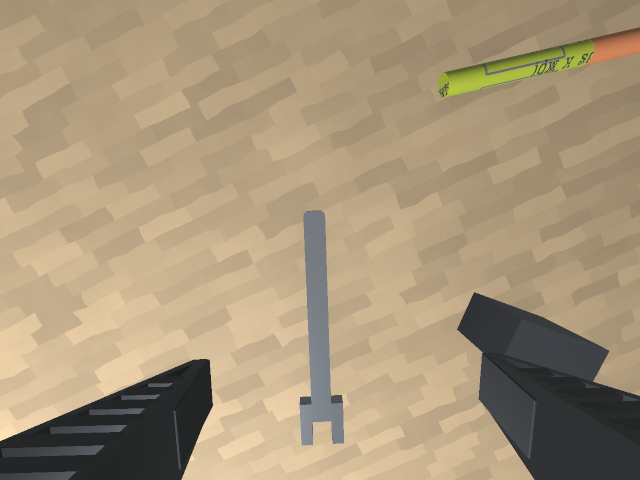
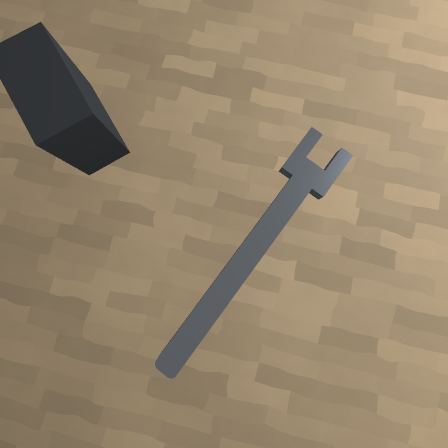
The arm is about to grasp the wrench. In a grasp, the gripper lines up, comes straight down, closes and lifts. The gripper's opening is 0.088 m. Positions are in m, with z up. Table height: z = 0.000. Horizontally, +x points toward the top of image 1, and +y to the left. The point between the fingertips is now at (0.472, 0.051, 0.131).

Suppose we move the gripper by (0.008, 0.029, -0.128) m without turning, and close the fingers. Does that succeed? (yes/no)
yes
